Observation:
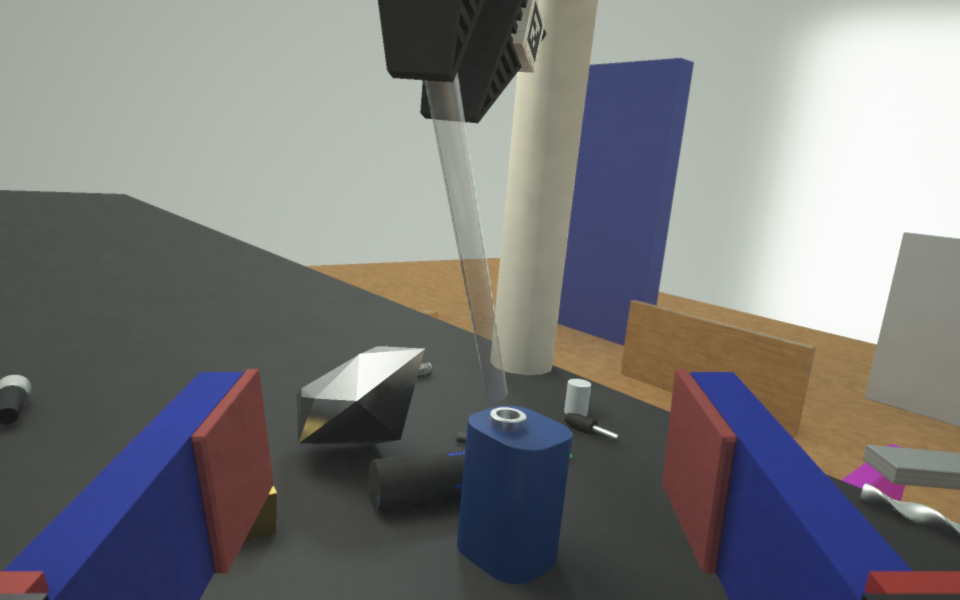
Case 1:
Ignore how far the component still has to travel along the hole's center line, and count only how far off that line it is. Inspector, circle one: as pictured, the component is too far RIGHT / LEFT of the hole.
Left
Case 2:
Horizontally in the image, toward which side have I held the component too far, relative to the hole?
The left.
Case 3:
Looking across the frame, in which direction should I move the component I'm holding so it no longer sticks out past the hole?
To the right.
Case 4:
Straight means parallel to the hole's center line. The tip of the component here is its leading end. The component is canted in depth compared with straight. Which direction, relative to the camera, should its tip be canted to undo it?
Toward the camera
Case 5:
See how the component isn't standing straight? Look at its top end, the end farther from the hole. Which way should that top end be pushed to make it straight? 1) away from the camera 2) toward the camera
1
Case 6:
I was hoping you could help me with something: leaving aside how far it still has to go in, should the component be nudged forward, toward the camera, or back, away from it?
back
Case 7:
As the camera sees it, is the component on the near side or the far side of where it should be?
the near side
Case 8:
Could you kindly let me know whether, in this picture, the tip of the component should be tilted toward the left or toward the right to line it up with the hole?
The tip should be tilted toward the left.
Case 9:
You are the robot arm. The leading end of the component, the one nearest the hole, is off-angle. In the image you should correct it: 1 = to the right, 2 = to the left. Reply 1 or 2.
2
